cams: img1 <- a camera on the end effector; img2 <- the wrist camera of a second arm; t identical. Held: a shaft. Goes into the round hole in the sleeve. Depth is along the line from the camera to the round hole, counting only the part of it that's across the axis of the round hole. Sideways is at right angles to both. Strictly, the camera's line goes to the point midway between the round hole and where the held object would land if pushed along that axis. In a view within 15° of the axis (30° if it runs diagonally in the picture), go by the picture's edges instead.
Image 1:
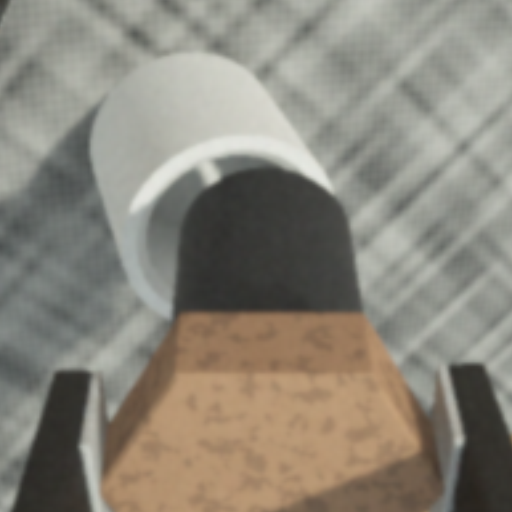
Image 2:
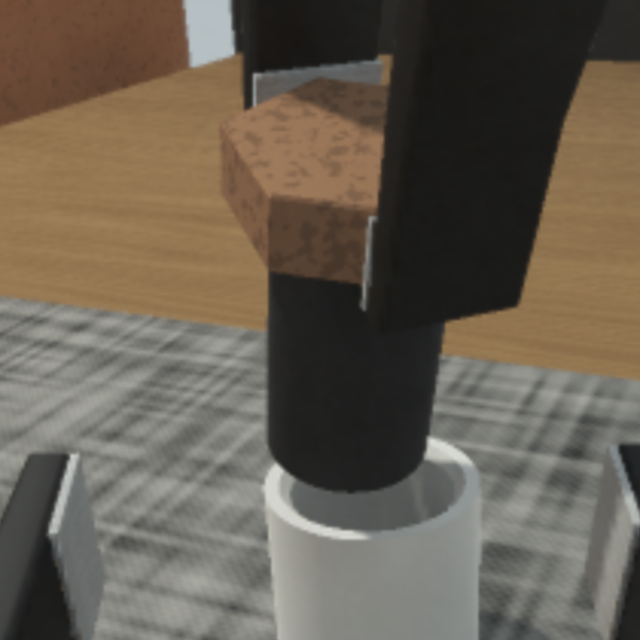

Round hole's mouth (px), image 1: (231,236)
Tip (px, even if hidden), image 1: (265,237)
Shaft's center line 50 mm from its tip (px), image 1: (270,438)
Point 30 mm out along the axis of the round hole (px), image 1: (281,336)
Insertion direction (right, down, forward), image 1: [-0.30, -0.59, 0.75]
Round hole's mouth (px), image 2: (371,480)
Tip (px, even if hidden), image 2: (346,443)
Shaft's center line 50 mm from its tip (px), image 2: (365,202)
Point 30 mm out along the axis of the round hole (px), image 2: (366,328)
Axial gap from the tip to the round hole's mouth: 6.4 mm
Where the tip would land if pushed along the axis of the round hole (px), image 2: (348,473)
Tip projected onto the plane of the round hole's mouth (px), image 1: (255,218)
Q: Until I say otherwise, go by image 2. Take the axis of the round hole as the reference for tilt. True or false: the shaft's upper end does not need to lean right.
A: true
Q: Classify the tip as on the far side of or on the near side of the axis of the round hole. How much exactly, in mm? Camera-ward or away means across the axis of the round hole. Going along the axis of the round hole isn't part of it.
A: Far side, 2.9 mm
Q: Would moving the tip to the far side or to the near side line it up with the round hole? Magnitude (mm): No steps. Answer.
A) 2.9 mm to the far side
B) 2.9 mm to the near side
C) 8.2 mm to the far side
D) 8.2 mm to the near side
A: B
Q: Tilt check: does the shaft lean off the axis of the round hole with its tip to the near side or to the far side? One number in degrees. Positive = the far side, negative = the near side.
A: +14
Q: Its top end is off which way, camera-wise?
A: Toward the camera.
